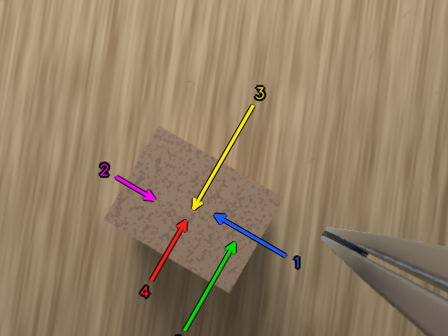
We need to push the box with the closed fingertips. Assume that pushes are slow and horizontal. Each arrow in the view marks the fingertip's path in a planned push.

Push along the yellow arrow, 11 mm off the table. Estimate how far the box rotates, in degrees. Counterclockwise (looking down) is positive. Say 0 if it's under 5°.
0
